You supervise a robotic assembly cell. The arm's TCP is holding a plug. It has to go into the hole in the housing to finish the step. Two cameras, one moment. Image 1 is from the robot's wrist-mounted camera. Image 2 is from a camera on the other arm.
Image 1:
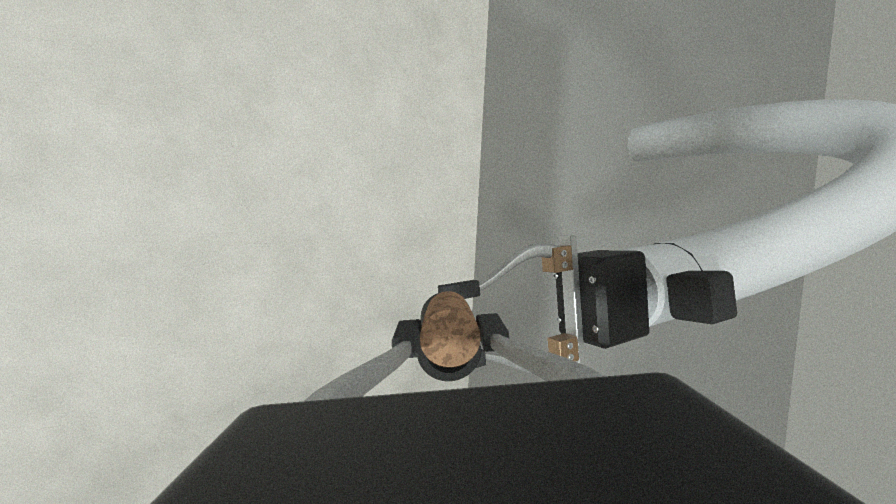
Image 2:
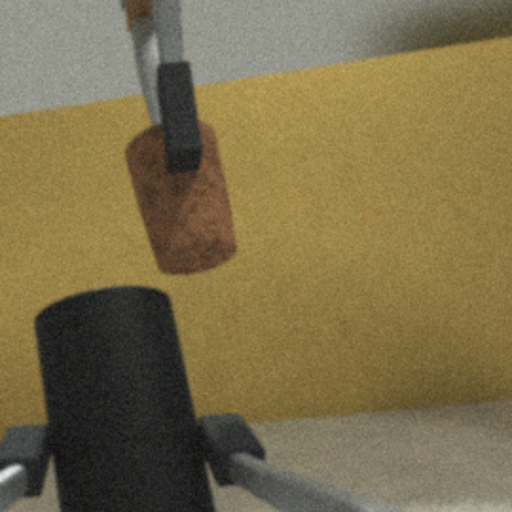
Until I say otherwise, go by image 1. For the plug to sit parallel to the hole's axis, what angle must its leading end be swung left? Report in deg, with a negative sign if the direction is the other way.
1

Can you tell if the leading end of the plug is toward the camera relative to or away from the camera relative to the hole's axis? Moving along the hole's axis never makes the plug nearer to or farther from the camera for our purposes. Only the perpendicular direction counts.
toward

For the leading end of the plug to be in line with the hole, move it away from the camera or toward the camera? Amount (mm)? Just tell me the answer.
25 mm away
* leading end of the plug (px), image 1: [448, 311]
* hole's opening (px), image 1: [449, 351]
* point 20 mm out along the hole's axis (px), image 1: [450, 370]
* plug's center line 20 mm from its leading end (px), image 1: [449, 326]
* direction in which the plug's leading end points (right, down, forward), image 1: [-0.03, -0.18, 0.98]
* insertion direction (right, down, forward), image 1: [-0.04, -0.17, 0.98]
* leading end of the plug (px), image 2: [197, 258]
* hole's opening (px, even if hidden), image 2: [102, 311]
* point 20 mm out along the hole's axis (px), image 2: [89, 237]
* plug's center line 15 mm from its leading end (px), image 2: [184, 205]
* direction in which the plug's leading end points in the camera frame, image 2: [0.17, 0.92, -0.36]
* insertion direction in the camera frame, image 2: [0.16, 0.92, -0.36]
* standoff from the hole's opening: 9 mm
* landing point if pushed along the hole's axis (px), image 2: [205, 292]
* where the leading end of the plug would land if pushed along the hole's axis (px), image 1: [447, 305]

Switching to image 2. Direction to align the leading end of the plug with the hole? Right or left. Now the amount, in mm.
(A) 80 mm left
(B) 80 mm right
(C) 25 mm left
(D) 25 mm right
C
